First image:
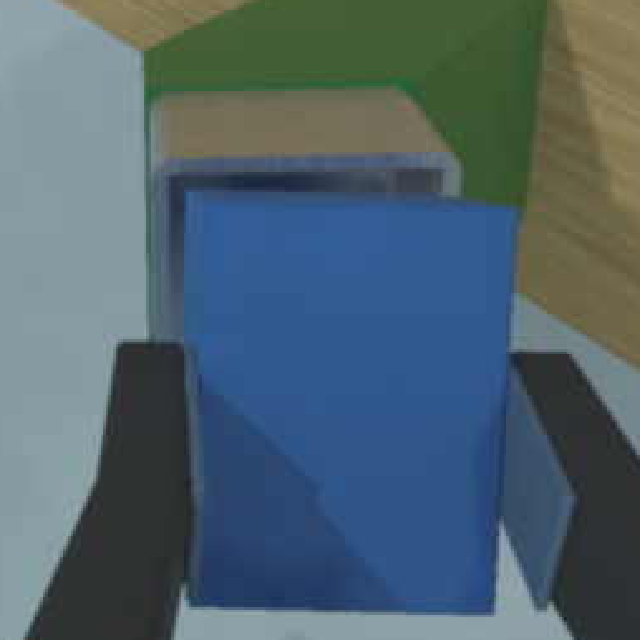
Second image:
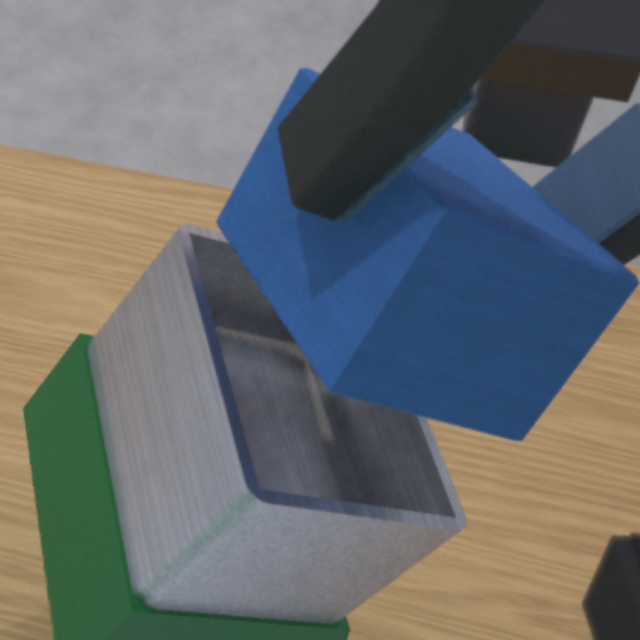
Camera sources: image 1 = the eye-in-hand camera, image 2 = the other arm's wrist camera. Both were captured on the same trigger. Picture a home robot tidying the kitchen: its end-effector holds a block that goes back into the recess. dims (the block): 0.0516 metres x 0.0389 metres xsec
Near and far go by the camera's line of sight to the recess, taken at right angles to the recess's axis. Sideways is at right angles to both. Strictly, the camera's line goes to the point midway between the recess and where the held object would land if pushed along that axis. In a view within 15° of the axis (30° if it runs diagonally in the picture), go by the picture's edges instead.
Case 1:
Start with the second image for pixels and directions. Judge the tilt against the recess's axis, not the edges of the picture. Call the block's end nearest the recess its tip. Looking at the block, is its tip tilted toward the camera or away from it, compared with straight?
toward
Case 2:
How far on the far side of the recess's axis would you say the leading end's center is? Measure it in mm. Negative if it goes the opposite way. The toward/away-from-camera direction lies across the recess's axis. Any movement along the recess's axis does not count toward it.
0.4
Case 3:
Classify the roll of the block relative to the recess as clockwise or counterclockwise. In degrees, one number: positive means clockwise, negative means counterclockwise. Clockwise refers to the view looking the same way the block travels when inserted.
3.1
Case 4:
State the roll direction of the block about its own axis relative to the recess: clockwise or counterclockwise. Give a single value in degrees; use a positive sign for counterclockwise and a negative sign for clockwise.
-3.1
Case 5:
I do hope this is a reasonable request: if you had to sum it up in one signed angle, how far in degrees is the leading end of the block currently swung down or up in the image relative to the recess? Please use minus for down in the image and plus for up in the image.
-12.0°
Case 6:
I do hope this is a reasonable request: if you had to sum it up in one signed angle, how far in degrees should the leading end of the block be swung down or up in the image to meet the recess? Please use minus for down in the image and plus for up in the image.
+12.0°
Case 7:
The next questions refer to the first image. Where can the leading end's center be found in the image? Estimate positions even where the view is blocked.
[310, 364]
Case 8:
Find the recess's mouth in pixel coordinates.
[300, 332]
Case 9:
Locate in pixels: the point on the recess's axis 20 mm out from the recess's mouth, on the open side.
[317, 395]
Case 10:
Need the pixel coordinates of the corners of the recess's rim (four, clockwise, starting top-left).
[167, 174], [444, 167], [420, 476], [171, 479]
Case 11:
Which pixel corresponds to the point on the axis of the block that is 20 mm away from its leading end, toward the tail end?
[334, 392]
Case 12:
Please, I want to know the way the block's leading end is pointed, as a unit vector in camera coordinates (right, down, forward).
[0.00, -0.09, 1.00]
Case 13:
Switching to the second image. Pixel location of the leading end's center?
[357, 327]
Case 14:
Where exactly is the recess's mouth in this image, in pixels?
[318, 370]
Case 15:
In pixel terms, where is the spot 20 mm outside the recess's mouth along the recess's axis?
[388, 300]
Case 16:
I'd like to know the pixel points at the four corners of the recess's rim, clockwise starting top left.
[189, 232], [364, 278], [456, 517], [259, 488]
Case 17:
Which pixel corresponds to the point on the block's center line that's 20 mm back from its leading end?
[420, 229]
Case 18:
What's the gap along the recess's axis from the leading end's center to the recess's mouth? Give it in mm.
11.8 mm
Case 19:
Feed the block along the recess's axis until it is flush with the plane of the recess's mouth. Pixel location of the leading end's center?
[317, 367]
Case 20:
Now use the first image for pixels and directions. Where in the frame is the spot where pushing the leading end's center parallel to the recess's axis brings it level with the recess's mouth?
[300, 329]
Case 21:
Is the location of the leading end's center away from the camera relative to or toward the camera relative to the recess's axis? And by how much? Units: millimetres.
0.6 mm toward
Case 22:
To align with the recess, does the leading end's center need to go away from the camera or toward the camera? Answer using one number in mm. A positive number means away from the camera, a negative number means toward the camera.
0.6
